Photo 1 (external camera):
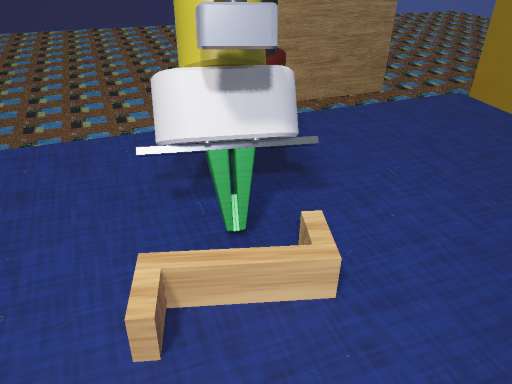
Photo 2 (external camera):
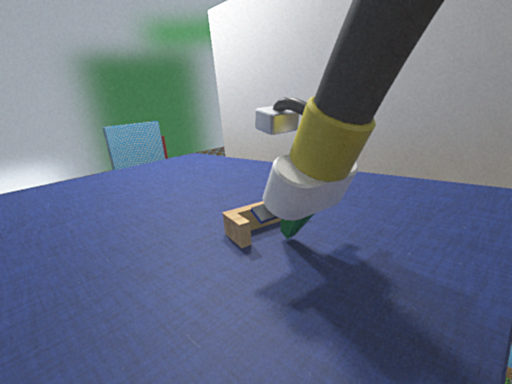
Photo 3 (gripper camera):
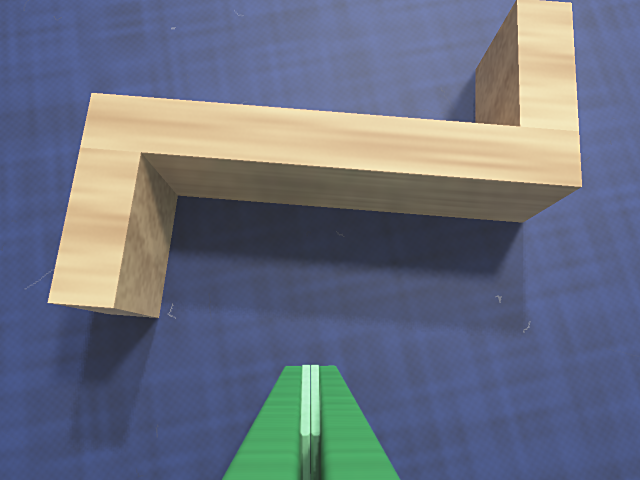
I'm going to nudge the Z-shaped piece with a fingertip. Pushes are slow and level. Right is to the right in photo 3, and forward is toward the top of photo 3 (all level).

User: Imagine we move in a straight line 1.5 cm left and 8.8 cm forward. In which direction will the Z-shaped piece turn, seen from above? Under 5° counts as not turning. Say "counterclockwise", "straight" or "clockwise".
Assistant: clockwise
